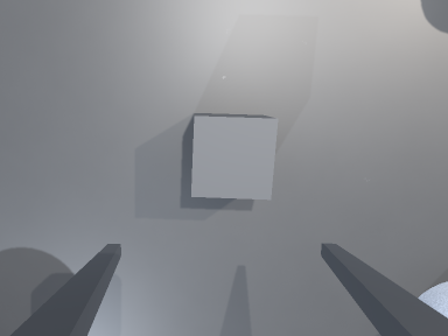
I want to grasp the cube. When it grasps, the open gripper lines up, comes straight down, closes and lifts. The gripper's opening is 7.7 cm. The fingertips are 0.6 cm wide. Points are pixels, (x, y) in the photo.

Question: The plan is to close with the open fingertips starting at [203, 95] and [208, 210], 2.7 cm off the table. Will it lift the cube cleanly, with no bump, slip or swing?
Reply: Yes.
